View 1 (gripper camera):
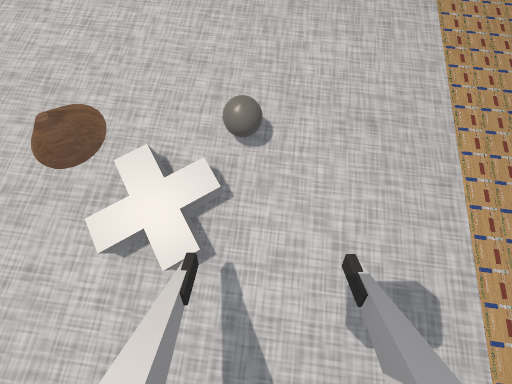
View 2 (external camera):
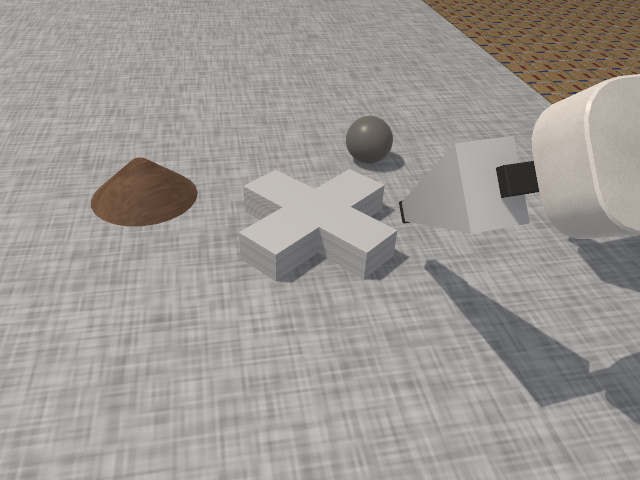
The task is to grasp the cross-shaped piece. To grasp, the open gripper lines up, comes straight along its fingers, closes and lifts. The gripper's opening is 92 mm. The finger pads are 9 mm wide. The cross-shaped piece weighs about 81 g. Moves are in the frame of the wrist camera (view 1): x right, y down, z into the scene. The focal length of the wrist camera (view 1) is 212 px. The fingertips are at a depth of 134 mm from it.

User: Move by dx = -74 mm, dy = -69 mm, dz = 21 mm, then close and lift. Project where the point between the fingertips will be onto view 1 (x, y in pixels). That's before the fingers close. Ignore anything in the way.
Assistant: (167, 155)

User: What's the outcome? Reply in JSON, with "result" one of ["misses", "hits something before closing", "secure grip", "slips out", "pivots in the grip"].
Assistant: {"result": "misses"}
